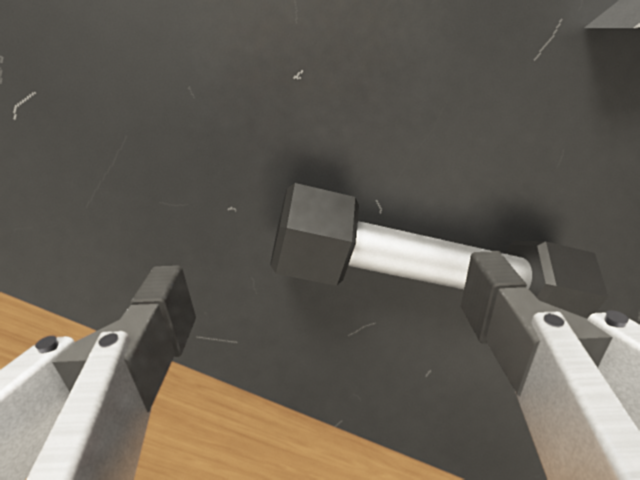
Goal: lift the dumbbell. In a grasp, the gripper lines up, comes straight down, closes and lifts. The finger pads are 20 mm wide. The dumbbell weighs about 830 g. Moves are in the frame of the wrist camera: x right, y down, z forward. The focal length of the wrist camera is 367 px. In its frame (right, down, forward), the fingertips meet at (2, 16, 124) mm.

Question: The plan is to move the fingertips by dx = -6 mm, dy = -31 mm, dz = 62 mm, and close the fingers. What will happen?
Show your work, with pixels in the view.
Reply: Open fingertips: (222, 215) and (405, 206)
Their height above the table: 20 mm
Way in: clear.
The fingers overlap it by 25 mm from their tips.
Width at the pads: 39 mm
Once gripped, the pads press on it about 5° from head-on.
Weight: about 830 g
Center of mass: (434, 260), 69 mm horizontally from the middle of where it's gripped
That's more twist than the pads can resist.
Answer: It swings in the fingers, since they grip too far from its center of mass.

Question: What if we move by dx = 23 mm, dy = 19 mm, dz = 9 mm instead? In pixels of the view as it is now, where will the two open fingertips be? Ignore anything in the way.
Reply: (263, 341) and (520, 330)

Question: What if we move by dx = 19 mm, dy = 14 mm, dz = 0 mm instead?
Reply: (246, 333) and (521, 321)

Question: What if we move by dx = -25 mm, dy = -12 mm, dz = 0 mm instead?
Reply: (116, 257) and (390, 244)

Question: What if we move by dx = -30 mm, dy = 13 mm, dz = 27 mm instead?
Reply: (139, 315) and (364, 305)
